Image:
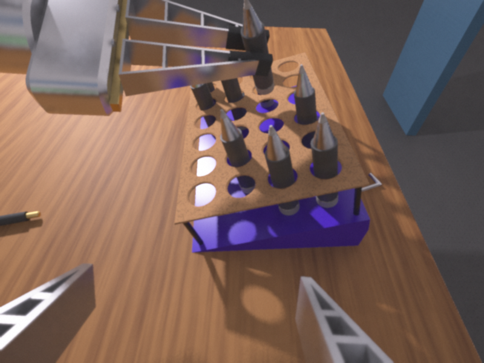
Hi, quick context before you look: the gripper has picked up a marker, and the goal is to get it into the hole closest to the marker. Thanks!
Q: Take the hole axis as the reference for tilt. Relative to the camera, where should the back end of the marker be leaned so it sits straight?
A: Away from the camera

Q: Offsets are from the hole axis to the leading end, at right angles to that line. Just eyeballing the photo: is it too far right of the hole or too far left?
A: It's too far right.

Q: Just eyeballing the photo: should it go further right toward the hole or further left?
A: It should go further left.
